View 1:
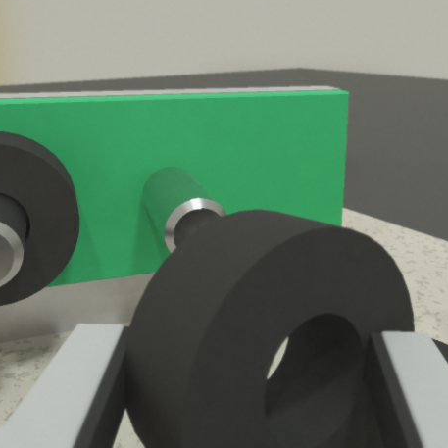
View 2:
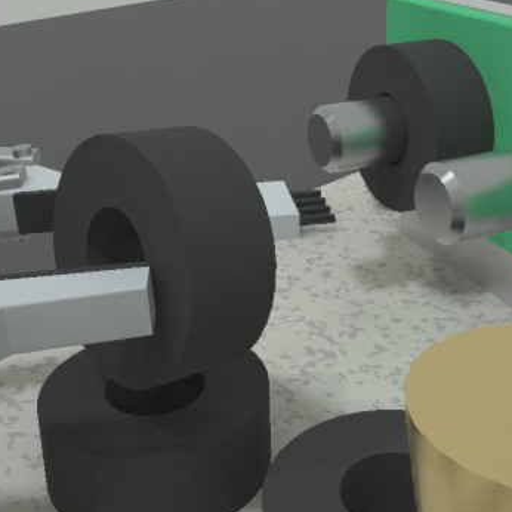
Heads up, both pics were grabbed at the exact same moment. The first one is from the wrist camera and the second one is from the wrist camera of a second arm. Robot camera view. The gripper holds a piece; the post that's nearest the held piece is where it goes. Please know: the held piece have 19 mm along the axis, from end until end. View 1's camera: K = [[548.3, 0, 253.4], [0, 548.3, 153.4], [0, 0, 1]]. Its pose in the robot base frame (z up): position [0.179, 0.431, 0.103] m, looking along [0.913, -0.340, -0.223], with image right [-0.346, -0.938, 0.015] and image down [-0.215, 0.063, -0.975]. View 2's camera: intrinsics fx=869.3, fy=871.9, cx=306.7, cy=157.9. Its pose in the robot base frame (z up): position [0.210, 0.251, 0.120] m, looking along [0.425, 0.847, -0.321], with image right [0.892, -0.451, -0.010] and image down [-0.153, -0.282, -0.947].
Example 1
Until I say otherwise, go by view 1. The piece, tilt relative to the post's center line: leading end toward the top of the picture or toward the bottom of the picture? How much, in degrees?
7° down

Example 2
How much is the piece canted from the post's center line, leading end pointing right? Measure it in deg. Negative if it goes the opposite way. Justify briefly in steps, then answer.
Leading end at [245, 339]
10 mm back along its center line: [281, 359]
If it were straight, that would be at [265, 371]
The difference has a component of 16.7 px right
At about 5.84 px/mm, that's 16.7 / 5.84 = 2.9 mm
Its back end leans asin(2.9 / 10) = 17° that way, so its leading end points left
Answer: -17
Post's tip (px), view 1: [199, 233]
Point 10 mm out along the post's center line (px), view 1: [209, 247]
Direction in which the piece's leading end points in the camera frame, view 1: [-0.60, -0.06, 0.80]
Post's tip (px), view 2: [432, 205]
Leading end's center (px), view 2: [198, 244]
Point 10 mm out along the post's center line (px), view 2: [393, 213]
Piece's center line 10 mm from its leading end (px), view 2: [155, 253]
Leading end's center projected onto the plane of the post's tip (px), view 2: [418, 198]
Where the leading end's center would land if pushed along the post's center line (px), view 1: [180, 236]

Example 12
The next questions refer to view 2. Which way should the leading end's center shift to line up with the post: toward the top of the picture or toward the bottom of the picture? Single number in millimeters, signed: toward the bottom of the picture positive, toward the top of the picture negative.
2.0
